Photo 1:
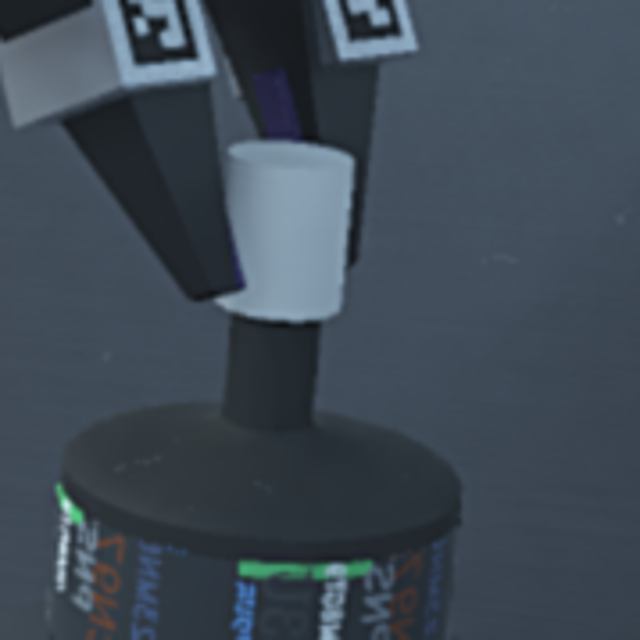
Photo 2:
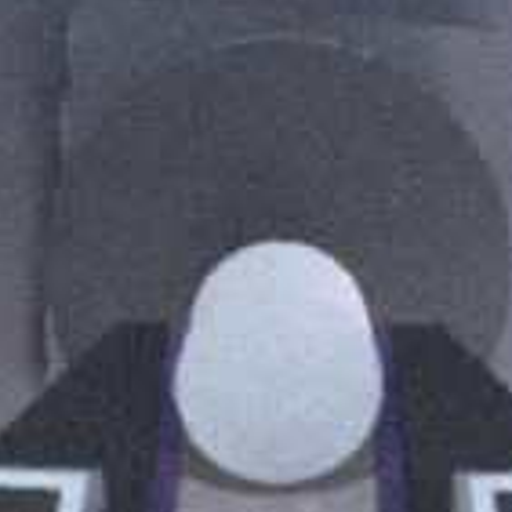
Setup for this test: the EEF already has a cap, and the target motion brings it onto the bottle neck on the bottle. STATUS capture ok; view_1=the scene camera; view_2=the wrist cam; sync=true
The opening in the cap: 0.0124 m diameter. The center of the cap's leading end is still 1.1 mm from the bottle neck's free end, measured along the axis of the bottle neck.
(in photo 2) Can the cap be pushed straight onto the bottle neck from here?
Yes. It's lined up and straight, so push it straight on.
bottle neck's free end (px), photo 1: (277, 312)
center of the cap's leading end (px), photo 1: (277, 304)
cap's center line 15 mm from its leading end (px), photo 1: (288, 188)
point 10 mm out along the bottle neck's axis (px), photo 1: (284, 235)
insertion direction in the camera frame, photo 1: [-0.09, 0.99, 0.07]
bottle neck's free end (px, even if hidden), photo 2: (278, 322)
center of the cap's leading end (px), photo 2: (279, 326)
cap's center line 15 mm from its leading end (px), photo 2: (278, 372)
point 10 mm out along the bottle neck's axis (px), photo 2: (279, 351)
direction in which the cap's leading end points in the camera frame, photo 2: [0.05, -0.05, 1.00]
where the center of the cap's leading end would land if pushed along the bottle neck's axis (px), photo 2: (279, 323)
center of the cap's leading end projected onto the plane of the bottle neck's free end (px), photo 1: (276, 312)
